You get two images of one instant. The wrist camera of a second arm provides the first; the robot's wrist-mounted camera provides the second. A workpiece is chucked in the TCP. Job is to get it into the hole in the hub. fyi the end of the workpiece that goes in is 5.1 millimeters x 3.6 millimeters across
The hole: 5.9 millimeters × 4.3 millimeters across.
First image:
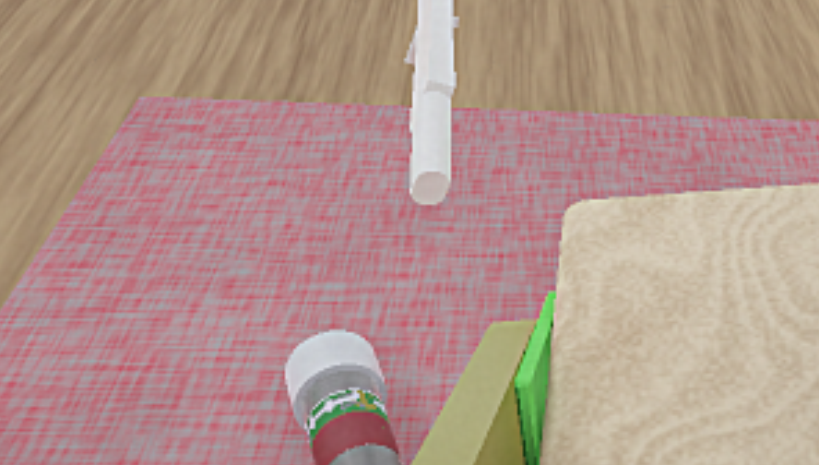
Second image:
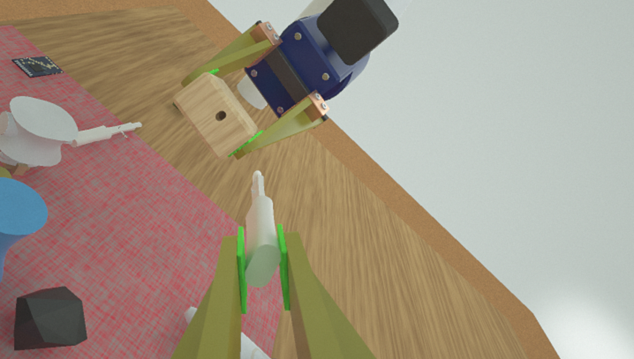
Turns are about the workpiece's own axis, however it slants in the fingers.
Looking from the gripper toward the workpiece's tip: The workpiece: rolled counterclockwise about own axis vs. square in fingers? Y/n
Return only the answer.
no
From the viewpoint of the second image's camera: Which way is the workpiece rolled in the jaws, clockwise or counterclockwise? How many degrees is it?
clockwise, 29.2°
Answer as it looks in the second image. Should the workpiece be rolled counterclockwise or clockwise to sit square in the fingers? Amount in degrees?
counterclockwise, 29.2°
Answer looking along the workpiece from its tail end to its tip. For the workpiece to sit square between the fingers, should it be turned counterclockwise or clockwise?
counterclockwise
